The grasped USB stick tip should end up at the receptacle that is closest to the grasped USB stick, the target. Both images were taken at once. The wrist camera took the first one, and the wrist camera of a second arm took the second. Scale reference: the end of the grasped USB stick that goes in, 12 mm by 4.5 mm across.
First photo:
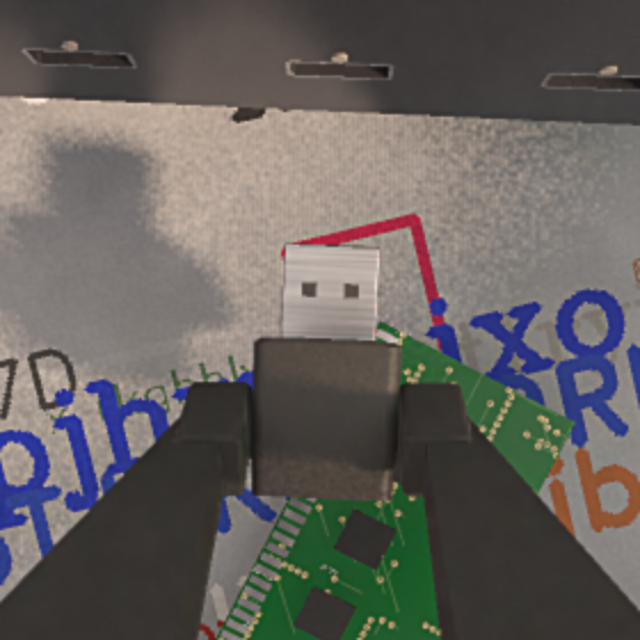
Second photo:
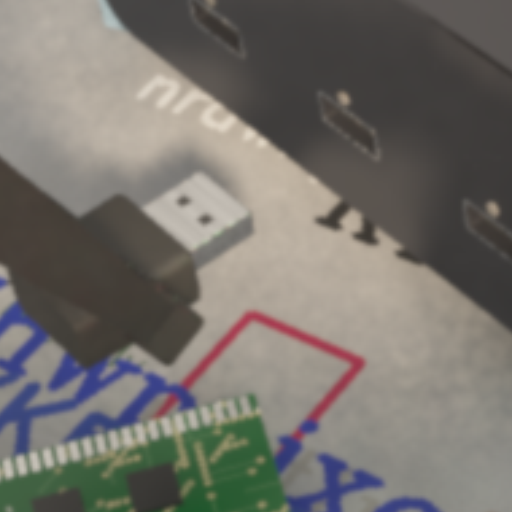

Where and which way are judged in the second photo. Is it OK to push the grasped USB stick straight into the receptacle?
Yes. It's lined up and straight, so guide it straight in.
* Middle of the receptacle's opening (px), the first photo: (339, 70)
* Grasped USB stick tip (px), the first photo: (332, 247)
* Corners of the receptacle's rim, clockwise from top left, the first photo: (289, 61), (389, 66), (387, 78), (291, 74)
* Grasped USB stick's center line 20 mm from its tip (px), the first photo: (325, 403)
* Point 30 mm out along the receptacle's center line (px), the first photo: (329, 309)
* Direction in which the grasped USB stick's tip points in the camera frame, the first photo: [0.04, -1.00, -0.06]
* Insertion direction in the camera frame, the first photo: [0.04, -1.00, -0.06]
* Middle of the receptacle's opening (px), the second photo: (348, 125)
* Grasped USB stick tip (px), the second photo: (229, 201)
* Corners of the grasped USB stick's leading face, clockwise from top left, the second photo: (201, 169), (251, 210), (256, 233), (206, 192)
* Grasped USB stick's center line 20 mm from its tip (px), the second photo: (115, 273)
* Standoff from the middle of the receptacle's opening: 22 mm
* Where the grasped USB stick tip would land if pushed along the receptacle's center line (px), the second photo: (348, 125)
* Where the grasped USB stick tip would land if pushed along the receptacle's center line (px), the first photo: (339, 70)
